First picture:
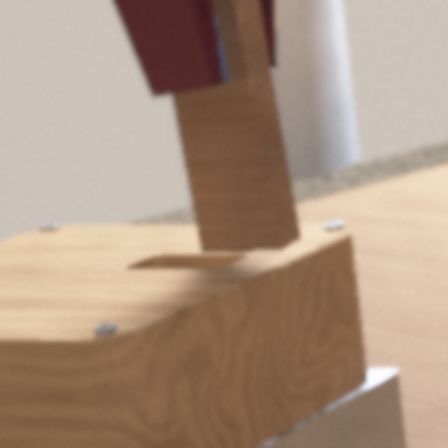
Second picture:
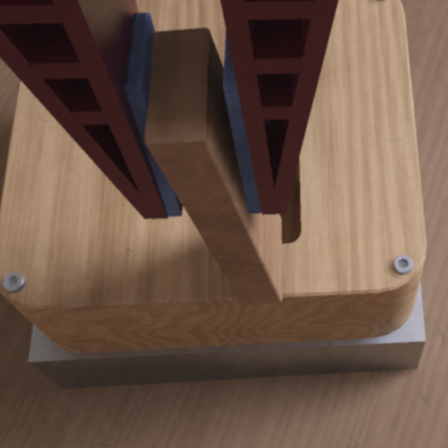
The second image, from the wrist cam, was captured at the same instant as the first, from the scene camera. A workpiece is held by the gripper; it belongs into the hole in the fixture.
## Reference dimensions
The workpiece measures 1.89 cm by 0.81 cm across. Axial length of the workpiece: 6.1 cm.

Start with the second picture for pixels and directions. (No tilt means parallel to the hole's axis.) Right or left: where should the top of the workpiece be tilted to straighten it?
right
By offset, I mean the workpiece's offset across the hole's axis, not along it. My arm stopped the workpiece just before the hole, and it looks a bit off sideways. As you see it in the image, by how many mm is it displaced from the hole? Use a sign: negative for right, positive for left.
+4.5 mm
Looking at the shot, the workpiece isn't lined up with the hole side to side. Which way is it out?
Left
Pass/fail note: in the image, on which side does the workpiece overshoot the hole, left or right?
Left
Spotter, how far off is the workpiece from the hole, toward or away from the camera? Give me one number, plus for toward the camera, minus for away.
+16.3 mm
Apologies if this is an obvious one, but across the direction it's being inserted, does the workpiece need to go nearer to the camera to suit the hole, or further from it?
further
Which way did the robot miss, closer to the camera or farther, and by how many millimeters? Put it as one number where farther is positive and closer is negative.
-16.3 mm
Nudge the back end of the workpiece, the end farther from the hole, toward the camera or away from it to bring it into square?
Toward the camera
